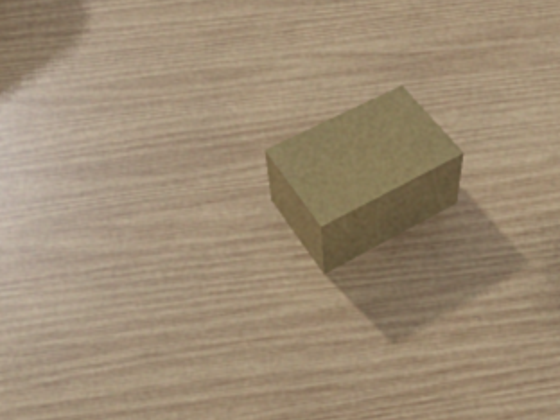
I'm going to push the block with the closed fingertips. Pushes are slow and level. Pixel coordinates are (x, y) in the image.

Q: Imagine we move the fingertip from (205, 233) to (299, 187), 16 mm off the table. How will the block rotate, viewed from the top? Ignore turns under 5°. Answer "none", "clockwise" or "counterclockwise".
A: none
